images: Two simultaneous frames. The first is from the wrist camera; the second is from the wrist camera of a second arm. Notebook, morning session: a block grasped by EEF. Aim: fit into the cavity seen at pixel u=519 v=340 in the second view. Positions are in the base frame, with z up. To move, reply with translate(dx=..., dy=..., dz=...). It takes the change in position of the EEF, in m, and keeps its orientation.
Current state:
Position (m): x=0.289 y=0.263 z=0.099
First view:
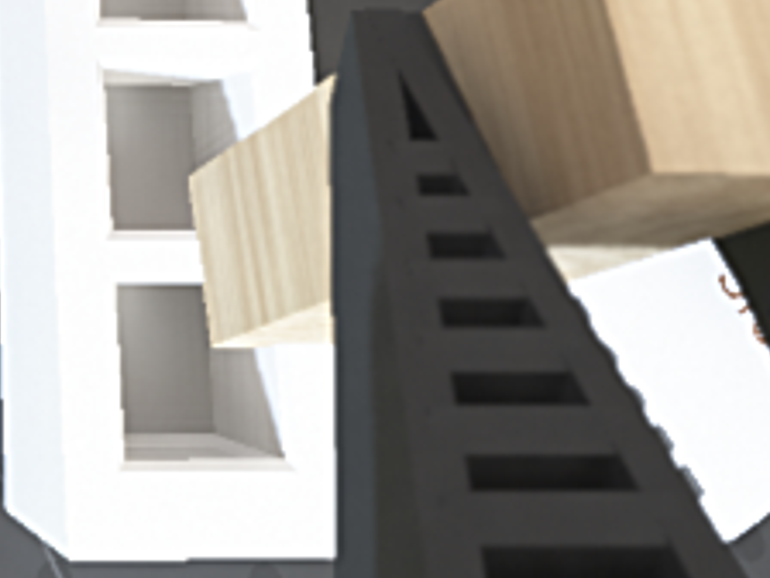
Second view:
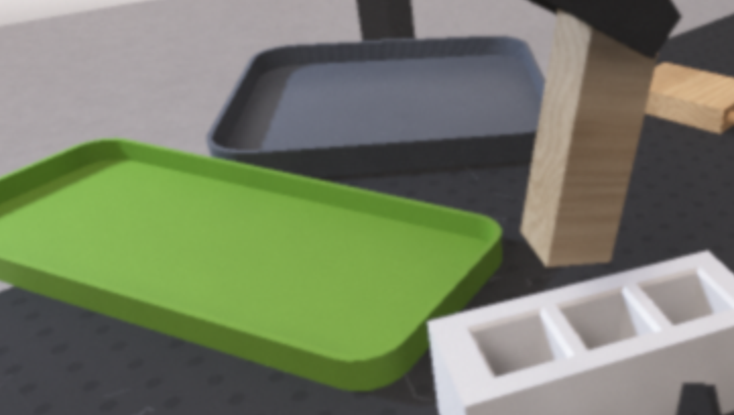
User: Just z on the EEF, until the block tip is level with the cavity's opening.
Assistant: translate(dx=0.000, dy=0.000, dz=-0.027)

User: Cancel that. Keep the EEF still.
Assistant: translate(dx=0.000, dy=0.000, dz=0.000)
